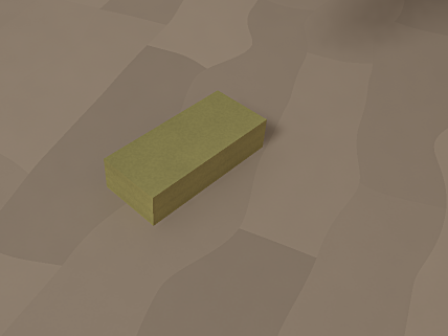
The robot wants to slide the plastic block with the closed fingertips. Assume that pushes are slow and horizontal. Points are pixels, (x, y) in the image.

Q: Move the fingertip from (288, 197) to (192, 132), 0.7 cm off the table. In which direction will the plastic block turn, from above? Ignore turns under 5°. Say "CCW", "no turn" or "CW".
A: CCW
